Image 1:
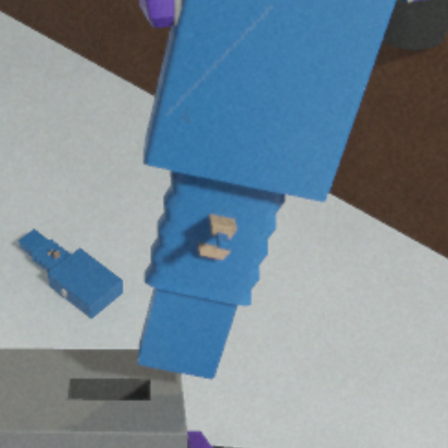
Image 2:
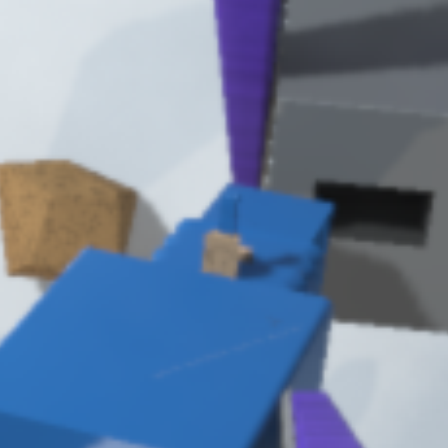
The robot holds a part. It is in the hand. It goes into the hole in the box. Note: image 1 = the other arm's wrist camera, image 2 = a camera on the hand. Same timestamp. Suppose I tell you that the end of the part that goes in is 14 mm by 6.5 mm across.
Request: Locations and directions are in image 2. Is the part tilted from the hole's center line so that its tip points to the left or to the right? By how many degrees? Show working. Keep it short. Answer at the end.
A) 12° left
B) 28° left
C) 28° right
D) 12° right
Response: Tip at x=278, y=216
50 mm back along its center line: x=160, y=387
If it were straight, that would be at x=260, y=404
The difference has a component of 100.4 px to the left
At about 9.82 px/mm, that's 100.4 / 9.82 = 10.2 mm
Its tail end leans asin(10.2 / 50) = 12° that way, so its tip points to the right
So: D
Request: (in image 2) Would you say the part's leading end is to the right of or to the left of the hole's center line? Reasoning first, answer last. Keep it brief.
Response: Tip at x=278, y=216, hole at x=370, y=214
Gap along the axis ≈ 6.1 mm
Pushed straight in, it lands at x=279, y=198
Its miss has a component of 91.3 px to the left
Scale that way ≈ 7.68 px/mm
Offset = 91.3 / 7.68 = 11.9 mm
So: Left
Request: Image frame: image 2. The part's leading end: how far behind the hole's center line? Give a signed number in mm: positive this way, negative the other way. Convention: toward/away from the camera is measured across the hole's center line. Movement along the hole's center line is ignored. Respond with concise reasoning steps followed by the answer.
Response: Image 2: tip at x=278, y=216, hole at x=370, y=214
Image 1: tip at x=175, y=364, hole at x=109, y=389
Let g be the gap along the axis, d the offset away from image 2's camera, and s the offset to the right in image 2
s ≈ -11.9 mm
In image 2 it looks -0.3 mm out along the axis: 0.38 g + 0.92 d + 0.07 s = -0.3
In image 1 it looks 4.6 mm out along the axis: 0.86 g + 0.51 d - 0.03 s = 4.6
Solving: g = 6.1 mm, d = -1.9 mm
So: -1.9
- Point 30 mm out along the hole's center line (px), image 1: x=109, y=237
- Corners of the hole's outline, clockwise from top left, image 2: x=315, y=179, x=434, y=191, x=426, y=247, x=308, y=235
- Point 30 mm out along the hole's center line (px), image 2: x=374, y=313
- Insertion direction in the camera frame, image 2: [0.12, -0.43, 0.89]
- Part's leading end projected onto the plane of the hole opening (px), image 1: x=173, y=392
